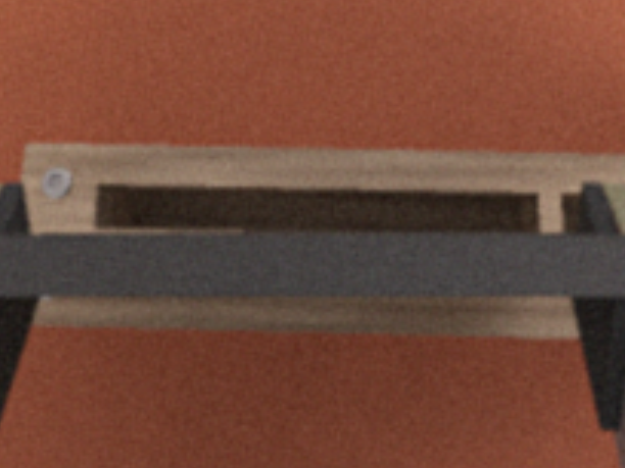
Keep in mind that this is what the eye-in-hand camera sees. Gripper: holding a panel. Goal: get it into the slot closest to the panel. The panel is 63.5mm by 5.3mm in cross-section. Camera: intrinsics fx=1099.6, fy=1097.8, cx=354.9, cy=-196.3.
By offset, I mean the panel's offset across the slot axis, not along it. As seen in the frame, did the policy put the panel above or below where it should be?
Below
